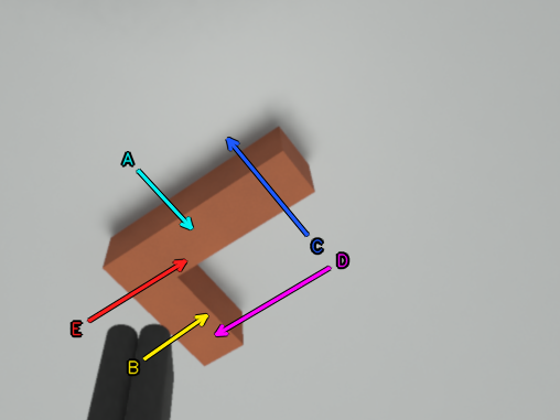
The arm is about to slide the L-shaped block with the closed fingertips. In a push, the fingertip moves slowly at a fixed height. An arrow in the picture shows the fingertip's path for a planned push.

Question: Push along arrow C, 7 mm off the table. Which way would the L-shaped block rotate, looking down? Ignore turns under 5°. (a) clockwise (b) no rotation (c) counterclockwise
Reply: c
